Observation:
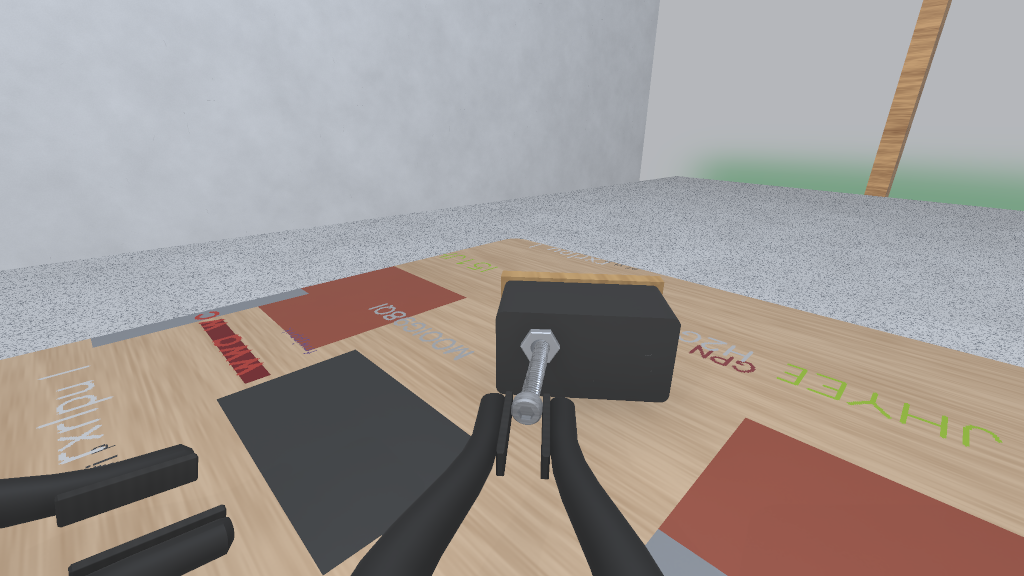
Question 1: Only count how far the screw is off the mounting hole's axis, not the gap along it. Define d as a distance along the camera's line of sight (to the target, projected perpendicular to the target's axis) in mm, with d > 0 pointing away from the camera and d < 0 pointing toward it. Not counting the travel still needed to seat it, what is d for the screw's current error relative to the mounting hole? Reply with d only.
-1

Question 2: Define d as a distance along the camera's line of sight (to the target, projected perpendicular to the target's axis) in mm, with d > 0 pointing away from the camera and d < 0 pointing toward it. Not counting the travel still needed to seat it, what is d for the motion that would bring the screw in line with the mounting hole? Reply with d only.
1

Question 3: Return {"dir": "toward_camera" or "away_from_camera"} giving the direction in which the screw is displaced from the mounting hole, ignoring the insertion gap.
{"dir": "toward_camera"}

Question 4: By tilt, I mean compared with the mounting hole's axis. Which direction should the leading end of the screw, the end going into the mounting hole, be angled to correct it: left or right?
left

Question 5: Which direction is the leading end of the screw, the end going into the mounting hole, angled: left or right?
right

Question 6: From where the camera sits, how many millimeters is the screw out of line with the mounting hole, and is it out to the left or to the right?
1 mm, to the right
